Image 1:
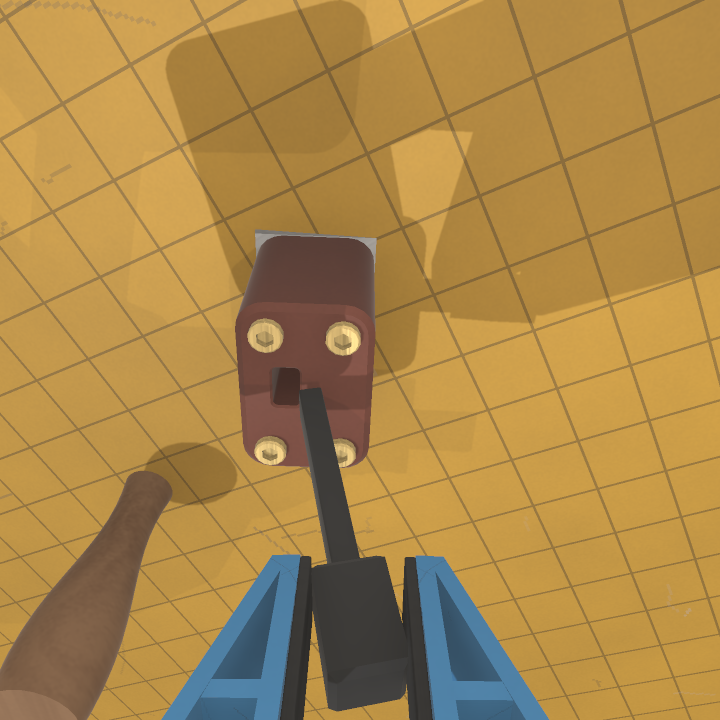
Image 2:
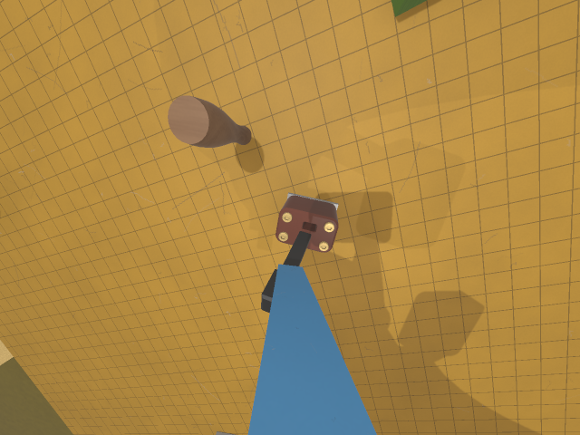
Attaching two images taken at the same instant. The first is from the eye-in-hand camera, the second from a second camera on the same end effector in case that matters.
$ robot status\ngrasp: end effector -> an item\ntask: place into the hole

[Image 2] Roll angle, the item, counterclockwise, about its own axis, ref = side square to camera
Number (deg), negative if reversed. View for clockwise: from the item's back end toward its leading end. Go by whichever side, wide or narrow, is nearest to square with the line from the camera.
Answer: 11
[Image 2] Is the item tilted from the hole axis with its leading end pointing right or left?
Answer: right
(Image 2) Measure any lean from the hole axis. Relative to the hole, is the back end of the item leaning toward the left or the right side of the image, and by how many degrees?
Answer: Toward the left side, 8 degrees
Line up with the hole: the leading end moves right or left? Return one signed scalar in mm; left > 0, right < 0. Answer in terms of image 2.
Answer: -1.6
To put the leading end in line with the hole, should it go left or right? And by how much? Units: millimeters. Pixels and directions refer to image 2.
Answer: 1.6 mm right
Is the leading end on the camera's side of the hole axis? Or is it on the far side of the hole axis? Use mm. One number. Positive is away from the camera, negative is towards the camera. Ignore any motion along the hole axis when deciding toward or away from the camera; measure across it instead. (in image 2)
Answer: 4.5
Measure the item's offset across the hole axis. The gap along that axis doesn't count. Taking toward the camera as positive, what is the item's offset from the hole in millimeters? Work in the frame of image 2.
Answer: -4.5 mm
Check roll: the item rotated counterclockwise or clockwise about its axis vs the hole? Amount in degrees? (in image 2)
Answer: 2° counterclockwise
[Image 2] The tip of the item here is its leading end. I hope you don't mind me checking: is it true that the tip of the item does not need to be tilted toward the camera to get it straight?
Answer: Yes
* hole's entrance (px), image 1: [285, 388]
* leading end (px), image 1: [310, 403]
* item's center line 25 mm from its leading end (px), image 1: [334, 518]
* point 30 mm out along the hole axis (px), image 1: [264, 509]
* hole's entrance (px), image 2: [309, 227]
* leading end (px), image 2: [305, 235]
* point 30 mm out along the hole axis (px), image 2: [304, 252]
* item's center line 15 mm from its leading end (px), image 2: [297, 251]
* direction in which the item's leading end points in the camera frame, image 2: [0.33, -0.51, 0.79]
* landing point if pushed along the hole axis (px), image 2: [305, 233]
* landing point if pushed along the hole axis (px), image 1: [311, 395]
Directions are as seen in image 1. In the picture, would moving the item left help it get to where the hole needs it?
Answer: Yes
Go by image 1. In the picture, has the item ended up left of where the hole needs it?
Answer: No
